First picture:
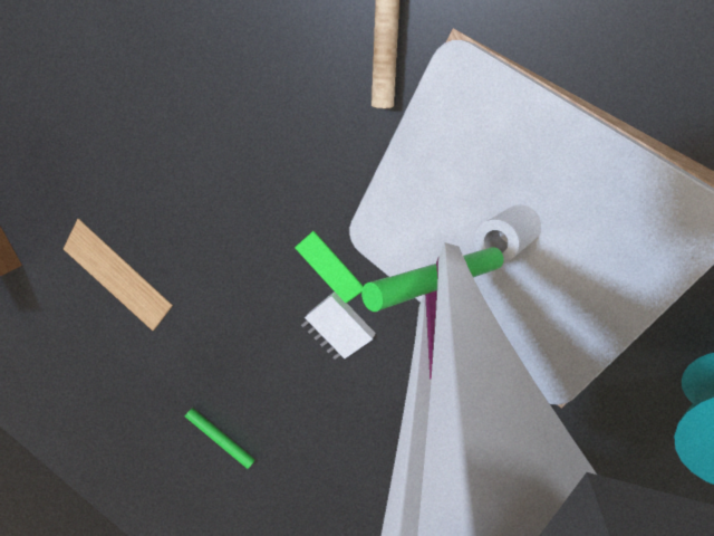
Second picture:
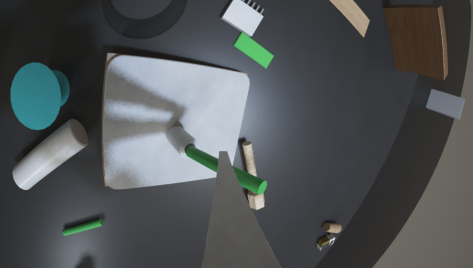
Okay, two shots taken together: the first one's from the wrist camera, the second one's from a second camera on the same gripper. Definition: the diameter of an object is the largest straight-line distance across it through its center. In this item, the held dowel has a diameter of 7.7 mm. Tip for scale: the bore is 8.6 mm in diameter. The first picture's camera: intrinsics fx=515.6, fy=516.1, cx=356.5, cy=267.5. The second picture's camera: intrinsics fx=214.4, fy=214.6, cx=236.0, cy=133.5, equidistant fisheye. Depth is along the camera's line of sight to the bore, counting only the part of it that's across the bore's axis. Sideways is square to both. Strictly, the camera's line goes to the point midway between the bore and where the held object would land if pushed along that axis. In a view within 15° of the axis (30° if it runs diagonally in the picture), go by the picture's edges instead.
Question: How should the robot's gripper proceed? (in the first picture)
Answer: Swing the held dowel's tail end 13° right and 3° down in the image, pivoting on its tip. Shift the held dowel 2.2 mm left and 3.3 mm up in the image. Then slide it straight in.
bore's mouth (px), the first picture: (495, 242)
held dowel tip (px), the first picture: (493, 258)
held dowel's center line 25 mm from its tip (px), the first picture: (447, 273)
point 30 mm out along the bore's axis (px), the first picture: (460, 267)
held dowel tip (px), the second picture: (190, 151)
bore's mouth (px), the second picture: (190, 149)
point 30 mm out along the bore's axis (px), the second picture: (211, 169)
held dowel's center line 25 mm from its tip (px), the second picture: (217, 165)
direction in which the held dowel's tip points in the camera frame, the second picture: [-0.76, -0.27, 0.60]
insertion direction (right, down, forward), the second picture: [-0.59, -0.34, 0.74]
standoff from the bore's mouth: 7.6 mm
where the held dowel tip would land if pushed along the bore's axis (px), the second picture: (185, 146)
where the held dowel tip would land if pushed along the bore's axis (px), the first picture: (501, 252)
